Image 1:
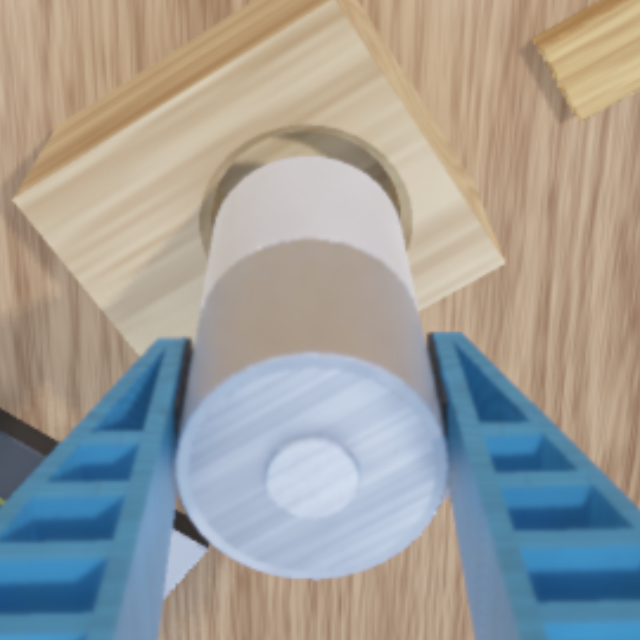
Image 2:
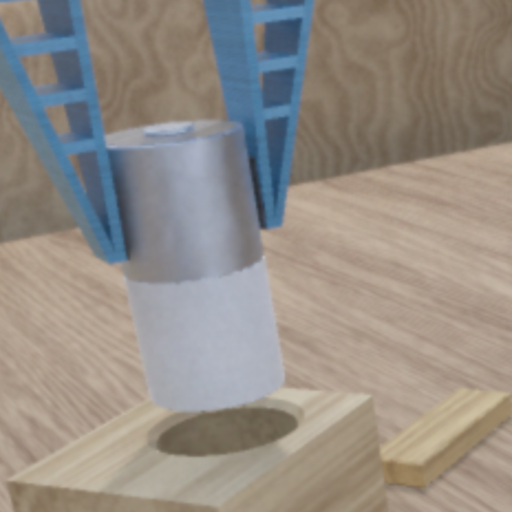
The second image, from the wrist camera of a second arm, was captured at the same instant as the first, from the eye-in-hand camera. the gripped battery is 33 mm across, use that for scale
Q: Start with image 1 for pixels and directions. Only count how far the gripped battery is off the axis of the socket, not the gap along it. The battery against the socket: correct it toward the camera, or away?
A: away
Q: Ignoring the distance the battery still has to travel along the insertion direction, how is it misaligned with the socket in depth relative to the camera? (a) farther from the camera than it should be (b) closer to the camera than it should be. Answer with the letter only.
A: b
